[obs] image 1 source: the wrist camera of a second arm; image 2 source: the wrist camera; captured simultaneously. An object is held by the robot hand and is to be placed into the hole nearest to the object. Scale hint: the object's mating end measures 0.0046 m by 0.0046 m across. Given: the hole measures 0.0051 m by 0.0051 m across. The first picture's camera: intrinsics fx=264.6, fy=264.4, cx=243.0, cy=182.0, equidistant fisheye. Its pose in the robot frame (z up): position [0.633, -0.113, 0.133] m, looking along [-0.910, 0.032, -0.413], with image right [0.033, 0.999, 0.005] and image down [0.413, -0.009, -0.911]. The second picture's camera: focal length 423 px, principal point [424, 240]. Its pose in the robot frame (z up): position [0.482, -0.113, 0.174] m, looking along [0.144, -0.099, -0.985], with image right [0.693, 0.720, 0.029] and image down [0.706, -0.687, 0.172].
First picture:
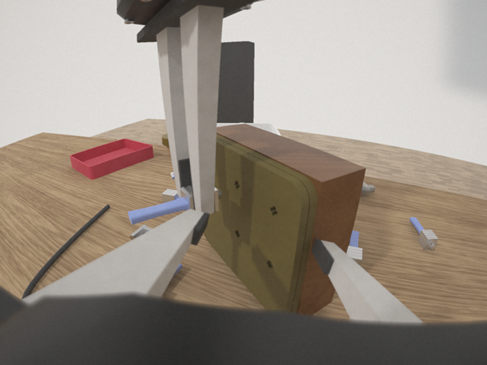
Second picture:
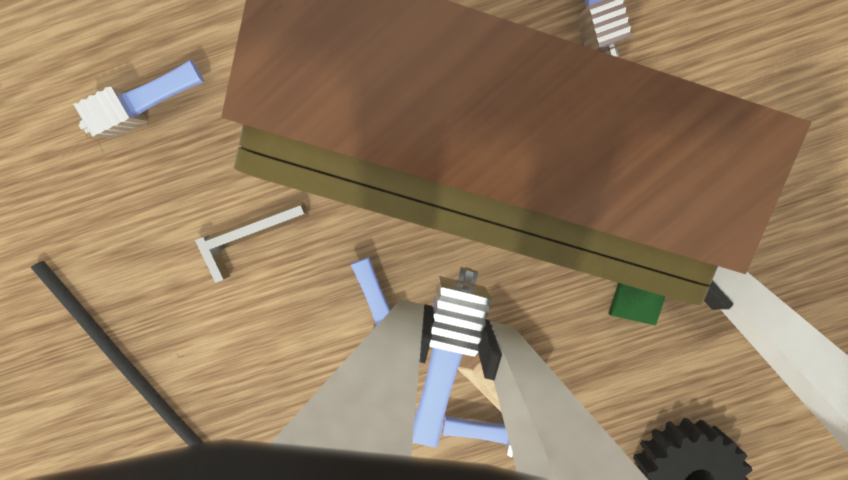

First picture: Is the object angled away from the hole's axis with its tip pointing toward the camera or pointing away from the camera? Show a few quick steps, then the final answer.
If it were straight, the object would be seen about 67° from end-on
It's seen about 64° from end-on
Its tail end leans 67 - 64 = 3° toward the camera, so its tip points away from the camera
Answer: Away
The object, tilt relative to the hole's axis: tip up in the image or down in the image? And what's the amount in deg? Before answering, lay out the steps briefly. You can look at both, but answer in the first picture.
Tip at [220, 193]
30 mm back along its center line: [166, 208]
If it were straight, that would be at [165, 208]
The difference has a component of 0.6 px down in the image
At about 2.08 px/mm, that's 0.6 / 2.08 = 0.3 mm
Its tail end leans asin(0.3 / 30) = 1° that way, so its tip points up in the image
Answer: Up, 1 degree
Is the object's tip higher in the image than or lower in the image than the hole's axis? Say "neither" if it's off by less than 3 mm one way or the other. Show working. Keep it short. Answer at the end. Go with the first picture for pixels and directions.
Tip at [220, 193], hole at [237, 185]
Gap along the axis ≈ 10.0 mm
Pushed straight in, it lands at [236, 189]
Its miss has a component of 4.5 px down in the image
Scale that way ≈ 1.86 px/mm
Offset = 4.5 / 1.86 = 2.4 mm
Answer: neither
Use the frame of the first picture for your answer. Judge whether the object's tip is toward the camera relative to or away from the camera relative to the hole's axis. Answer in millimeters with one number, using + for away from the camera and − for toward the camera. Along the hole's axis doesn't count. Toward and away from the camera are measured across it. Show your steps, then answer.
The first picture: tip at [220, 193], hole at [237, 185]
The second picture: tip at [469, 269], hole at [483, 233]
Let g be the gap along the axis, d the offset away from the first picture's camera, and s the offset downward in the first picture
s ≈ 2.4 mm
In the first picture it looks 9.6 mm out along the axis: 0.89 g + 0.45 d = 9.6
In the second picture it looks -0.7 mm across the axis (right is positive): -0.96 d + 0.29 s = -0.7
Solving: g = 10.1 mm, d = 1.5 mm
Answer: +1.5
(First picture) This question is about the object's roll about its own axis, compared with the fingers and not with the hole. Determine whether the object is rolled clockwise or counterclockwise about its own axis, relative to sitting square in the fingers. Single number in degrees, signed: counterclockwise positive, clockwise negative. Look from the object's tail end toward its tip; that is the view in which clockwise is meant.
-3
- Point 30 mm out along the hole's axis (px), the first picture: [184, 198]
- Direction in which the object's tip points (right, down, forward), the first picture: [0.83, -0.21, 0.52]
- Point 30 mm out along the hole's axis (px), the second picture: [447, 346]
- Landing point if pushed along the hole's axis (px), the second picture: [481, 231]
